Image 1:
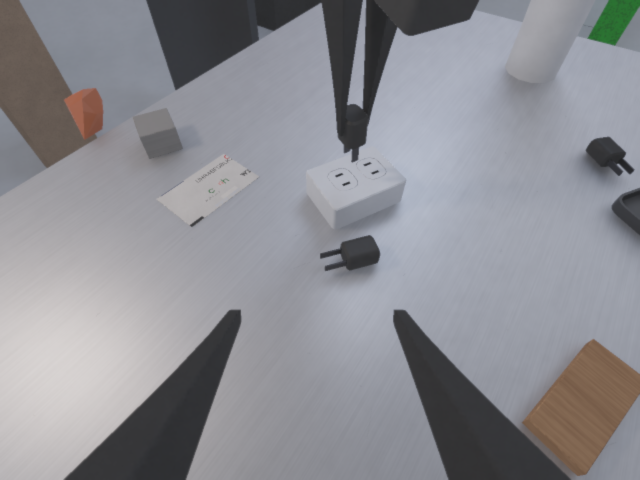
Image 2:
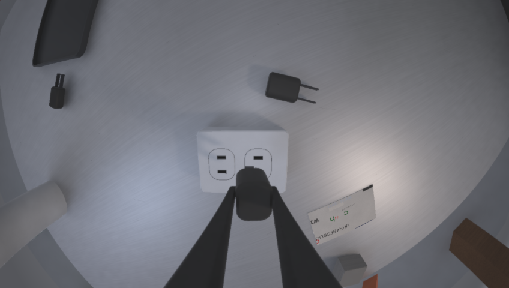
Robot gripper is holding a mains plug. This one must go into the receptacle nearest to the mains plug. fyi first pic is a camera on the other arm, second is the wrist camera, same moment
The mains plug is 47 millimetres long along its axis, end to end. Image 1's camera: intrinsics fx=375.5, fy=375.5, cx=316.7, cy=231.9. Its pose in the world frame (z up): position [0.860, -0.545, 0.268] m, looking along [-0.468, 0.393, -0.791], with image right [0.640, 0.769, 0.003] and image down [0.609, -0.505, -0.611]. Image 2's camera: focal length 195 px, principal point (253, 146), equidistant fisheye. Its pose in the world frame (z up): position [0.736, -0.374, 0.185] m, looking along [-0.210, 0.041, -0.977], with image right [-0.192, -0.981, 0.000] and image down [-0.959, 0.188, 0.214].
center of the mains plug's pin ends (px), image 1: (350, 156)
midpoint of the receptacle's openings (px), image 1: (342, 179)
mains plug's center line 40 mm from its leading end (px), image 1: (352, 119)
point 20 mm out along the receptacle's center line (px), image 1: (344, 162)
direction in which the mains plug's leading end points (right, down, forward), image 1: [0.04, 0.55, 0.84]
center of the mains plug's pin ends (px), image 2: (249, 175)
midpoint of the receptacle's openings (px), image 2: (258, 164)
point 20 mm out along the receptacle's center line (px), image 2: (258, 173)
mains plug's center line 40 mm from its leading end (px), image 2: (253, 198)
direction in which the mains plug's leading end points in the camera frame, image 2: [-0.07, -0.17, 0.98]
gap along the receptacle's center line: 23.4 mm
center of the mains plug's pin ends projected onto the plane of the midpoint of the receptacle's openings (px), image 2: (249, 165)
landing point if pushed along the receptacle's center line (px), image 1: (348, 176)
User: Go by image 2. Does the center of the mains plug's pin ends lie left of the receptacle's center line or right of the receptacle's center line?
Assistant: left
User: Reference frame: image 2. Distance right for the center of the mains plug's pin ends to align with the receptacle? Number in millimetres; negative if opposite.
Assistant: +7.0
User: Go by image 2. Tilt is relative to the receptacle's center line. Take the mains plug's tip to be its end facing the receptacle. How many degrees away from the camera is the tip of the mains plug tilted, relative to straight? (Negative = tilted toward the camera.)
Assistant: 3°
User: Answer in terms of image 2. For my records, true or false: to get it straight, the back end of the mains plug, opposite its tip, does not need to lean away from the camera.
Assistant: False
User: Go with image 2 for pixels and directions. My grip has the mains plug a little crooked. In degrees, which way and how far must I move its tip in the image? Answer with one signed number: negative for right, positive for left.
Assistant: -4°
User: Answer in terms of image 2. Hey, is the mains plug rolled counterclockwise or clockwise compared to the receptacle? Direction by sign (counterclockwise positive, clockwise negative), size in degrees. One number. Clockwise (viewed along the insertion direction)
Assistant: 0
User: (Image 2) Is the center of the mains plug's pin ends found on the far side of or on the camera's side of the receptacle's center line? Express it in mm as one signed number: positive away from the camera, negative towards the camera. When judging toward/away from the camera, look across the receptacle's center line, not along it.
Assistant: +0.4
